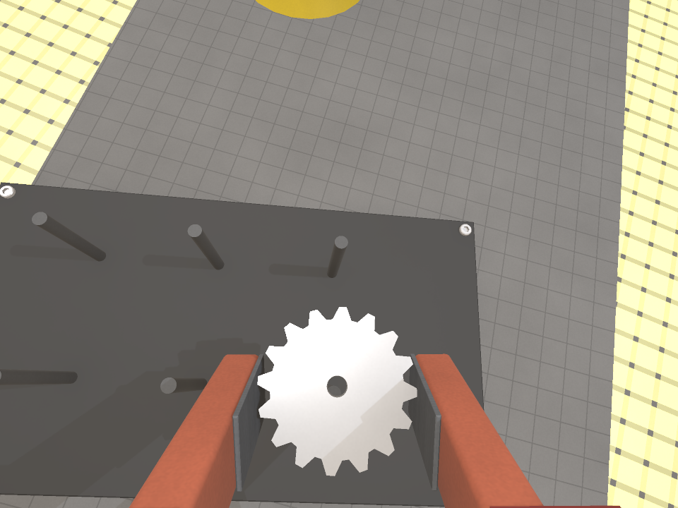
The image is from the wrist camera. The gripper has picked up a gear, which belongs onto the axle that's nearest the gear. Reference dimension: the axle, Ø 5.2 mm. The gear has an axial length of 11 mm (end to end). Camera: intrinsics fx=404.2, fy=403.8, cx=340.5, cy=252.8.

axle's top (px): (333, 393)
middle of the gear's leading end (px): (337, 385)
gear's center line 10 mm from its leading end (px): (337, 386)
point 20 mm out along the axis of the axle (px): (338, 395)
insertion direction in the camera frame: [-0.10, 0.30, 0.95]
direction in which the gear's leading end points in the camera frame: [-0.01, 0.30, 0.95]
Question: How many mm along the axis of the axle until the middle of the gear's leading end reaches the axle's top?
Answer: Hard to tell when looking along the axis: about 14 to 30 mm. A side view would settle it.
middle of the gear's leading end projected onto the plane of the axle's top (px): (332, 385)
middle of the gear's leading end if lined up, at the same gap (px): (338, 395)
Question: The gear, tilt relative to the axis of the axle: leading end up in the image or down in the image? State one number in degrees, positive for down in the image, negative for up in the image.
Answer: 0.0
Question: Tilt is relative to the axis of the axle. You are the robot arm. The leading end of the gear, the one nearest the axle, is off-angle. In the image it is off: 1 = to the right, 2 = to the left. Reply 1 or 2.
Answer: 1
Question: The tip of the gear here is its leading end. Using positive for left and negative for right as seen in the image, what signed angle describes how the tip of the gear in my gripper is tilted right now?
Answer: -5.1°
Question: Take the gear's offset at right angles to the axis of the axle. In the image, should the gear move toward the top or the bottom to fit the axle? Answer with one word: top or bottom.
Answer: bottom
